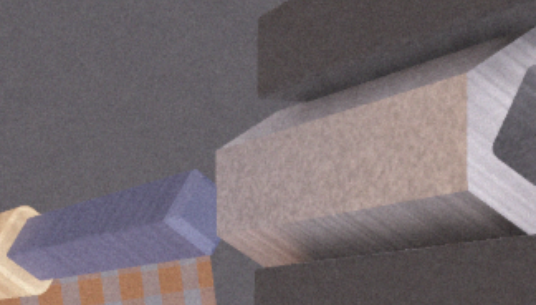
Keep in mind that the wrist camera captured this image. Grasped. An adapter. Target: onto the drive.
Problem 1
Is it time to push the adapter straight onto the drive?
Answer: Not yet. Turn the adapter 4.2° clockwise, as seen from its back end. Then push it straight on.
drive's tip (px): [208, 211]
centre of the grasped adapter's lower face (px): [276, 194]
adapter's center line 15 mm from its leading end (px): [411, 164]
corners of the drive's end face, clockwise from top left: [201, 173], [240, 204], [214, 248], [175, 217]
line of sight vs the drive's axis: 35.1°
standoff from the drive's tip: 10 mm
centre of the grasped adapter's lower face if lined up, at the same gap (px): [277, 195]
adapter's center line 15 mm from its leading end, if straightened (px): [410, 164]
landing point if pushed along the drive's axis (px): [207, 210]
